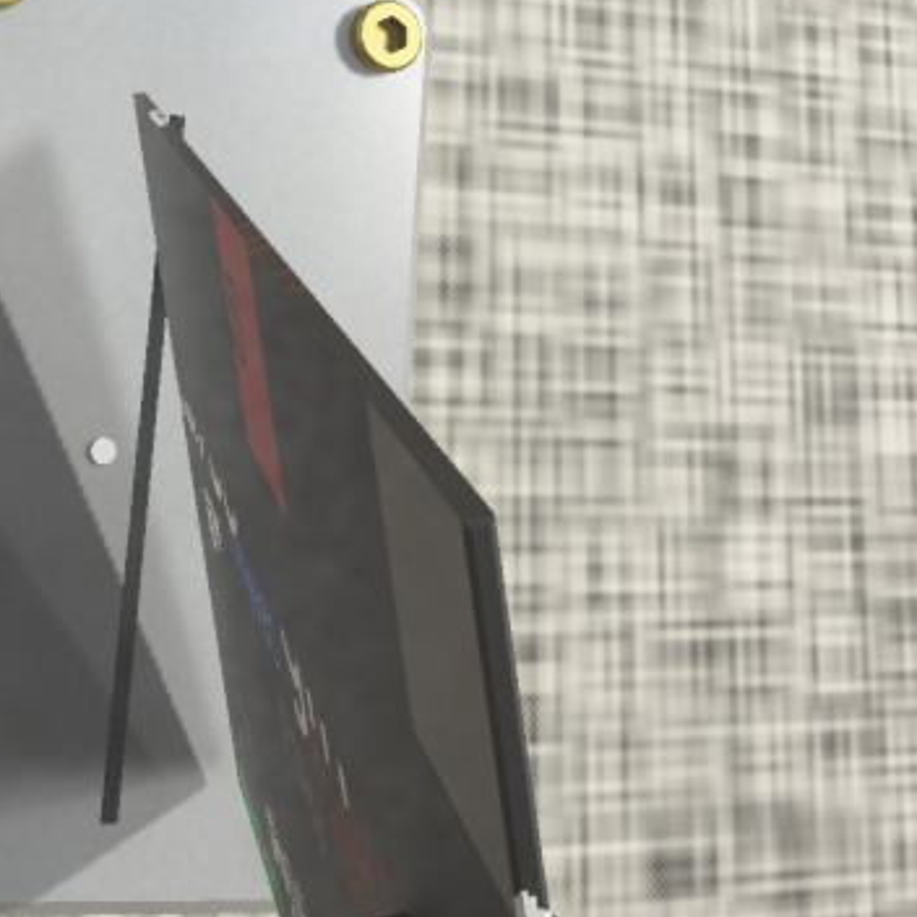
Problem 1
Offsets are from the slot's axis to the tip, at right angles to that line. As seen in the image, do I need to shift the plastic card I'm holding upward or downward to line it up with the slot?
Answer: downward
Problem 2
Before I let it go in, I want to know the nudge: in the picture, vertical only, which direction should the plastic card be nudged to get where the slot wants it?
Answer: Down
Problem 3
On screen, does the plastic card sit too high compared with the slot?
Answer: Yes
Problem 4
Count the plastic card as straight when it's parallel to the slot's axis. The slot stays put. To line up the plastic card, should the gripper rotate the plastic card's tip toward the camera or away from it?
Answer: Rotate the tip 9° toward the camera.
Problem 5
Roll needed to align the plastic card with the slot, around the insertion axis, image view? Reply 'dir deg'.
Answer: cw 18
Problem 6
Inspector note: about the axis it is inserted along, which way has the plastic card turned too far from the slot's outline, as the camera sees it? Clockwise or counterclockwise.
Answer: counterclockwise
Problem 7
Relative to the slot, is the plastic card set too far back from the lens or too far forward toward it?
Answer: Too far back from the lens, 0.8 mm.
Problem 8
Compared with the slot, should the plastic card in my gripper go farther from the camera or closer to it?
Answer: It should go closer to the camera.
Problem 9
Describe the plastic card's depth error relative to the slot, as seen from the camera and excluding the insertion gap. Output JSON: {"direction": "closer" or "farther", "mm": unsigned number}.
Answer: {"direction": "farther", "mm": 0.8}
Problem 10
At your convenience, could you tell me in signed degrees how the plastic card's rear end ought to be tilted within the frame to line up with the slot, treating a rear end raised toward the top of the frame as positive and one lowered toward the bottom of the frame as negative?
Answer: +17°
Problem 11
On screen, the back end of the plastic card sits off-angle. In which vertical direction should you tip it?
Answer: Up
